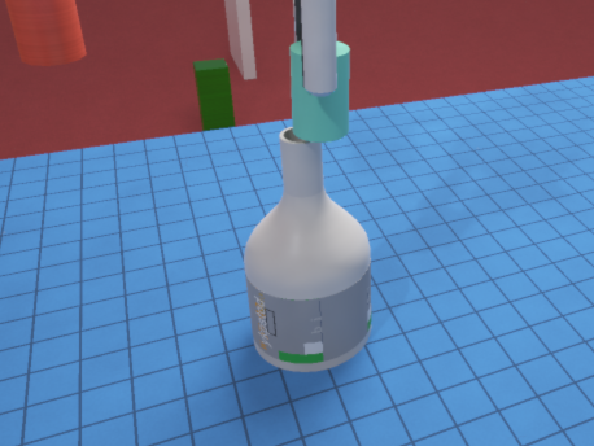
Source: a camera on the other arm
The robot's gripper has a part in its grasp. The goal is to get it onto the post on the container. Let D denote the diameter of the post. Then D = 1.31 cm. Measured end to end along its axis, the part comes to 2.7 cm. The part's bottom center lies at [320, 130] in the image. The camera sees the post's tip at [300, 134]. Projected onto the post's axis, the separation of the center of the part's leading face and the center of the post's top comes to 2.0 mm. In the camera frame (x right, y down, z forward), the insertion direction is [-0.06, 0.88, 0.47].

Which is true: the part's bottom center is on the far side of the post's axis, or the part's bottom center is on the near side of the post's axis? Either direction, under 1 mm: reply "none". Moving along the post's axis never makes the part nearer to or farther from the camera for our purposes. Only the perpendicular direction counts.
Near side
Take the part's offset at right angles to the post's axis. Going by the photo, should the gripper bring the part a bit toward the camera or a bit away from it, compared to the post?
A bit away from the camera, 2.5 mm.
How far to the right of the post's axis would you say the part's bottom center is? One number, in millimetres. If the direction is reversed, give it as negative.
6.5
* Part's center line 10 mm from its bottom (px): [320, 101]
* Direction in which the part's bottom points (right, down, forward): [-0.09, 0.89, 0.45]
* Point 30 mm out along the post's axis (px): [294, 44]
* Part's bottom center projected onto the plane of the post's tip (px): [321, 136]
